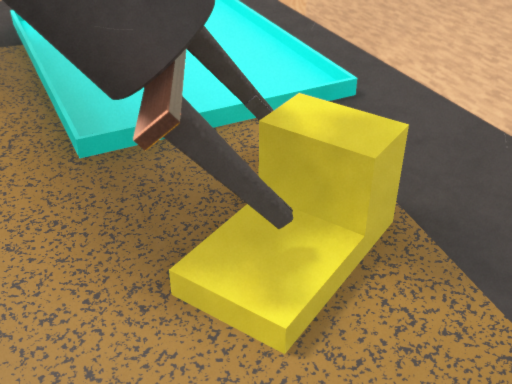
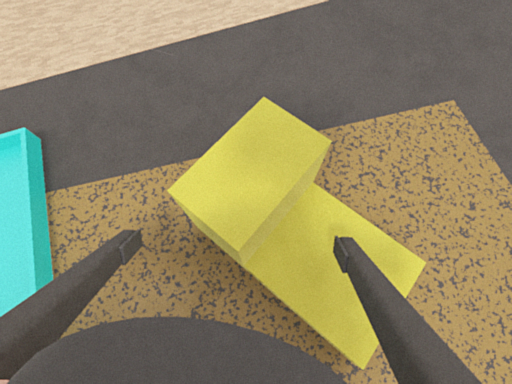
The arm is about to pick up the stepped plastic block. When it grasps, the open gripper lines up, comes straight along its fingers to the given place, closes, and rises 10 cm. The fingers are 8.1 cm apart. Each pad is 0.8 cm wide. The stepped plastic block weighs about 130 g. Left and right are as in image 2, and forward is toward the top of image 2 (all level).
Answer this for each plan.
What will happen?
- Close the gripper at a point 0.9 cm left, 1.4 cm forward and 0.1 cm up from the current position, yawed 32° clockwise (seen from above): It's held firmly, and lifts cleanly.
